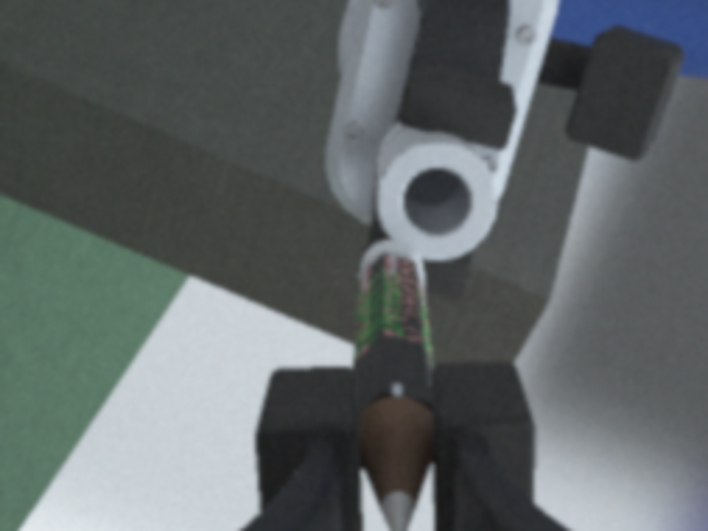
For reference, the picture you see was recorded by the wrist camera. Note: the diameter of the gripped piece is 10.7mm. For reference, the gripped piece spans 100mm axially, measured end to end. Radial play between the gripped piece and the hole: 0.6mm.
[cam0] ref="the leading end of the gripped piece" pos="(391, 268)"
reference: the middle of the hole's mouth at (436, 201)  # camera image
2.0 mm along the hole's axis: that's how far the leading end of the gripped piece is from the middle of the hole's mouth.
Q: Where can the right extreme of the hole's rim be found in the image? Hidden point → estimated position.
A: (470, 201)
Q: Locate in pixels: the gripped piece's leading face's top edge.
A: (391, 244)
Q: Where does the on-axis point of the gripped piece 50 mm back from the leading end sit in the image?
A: (394, 358)
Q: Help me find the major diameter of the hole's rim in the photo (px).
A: 68 px
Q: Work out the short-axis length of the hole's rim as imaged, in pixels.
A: 67 px
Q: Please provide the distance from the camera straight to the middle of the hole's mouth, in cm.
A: 19.2 cm
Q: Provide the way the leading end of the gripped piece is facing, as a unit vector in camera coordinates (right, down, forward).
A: [-0.06, -0.28, 0.96]
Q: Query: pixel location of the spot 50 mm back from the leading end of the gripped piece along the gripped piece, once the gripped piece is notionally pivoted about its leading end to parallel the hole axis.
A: (394, 358)
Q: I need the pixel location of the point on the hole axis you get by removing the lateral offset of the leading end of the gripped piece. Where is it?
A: (437, 203)
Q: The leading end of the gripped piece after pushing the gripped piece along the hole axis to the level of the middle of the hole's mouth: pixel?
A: (391, 266)
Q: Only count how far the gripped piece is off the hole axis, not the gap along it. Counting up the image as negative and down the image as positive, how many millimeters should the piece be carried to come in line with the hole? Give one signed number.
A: -11.3 mm
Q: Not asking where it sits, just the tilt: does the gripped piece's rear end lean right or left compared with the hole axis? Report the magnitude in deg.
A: 0.0°
